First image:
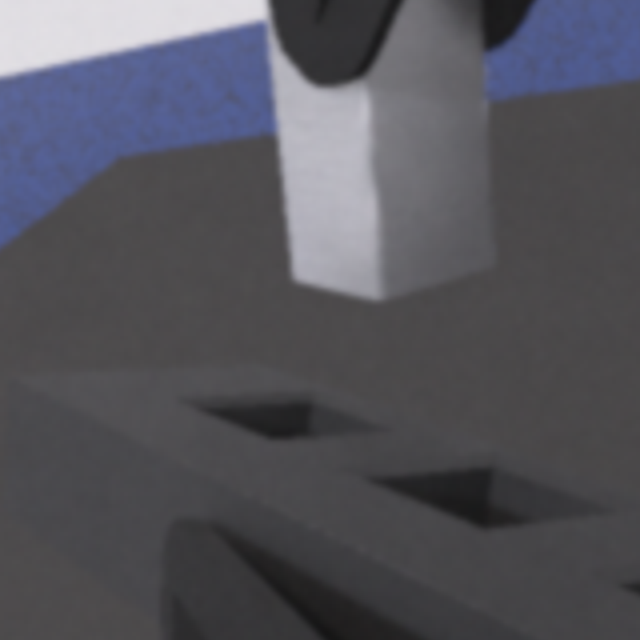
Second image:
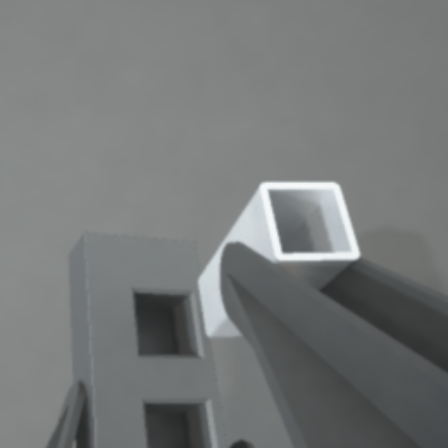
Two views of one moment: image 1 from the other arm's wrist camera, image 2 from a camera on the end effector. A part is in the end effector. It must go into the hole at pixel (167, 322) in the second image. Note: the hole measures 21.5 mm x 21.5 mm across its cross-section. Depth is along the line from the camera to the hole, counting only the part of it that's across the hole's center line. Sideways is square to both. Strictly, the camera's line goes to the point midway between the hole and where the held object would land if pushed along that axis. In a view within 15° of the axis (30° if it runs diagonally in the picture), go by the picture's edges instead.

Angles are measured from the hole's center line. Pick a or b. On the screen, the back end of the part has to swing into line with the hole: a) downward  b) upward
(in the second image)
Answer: a
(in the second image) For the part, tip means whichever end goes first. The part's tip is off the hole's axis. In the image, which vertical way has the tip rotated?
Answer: Down
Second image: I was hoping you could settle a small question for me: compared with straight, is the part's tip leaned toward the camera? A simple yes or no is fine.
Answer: No
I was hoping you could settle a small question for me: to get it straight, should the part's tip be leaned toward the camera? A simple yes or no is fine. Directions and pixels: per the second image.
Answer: Yes
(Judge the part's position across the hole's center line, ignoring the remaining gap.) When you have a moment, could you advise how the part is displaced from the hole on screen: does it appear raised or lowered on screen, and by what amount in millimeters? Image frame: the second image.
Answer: Lowered, 7 mm
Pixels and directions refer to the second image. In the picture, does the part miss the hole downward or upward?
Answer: It misses downward in the picture.
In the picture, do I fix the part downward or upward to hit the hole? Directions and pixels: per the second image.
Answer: Fix it upward in the picture.
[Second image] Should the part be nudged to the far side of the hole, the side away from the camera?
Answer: No
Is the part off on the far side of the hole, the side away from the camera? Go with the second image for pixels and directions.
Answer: Yes
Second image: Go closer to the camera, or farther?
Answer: Closer.
